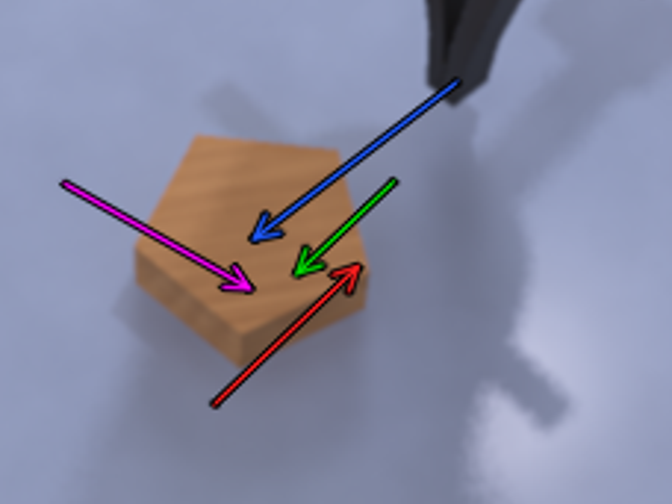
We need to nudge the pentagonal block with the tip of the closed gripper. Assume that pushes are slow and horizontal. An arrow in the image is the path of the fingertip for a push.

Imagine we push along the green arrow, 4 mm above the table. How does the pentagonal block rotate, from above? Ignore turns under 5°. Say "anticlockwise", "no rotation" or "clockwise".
clockwise
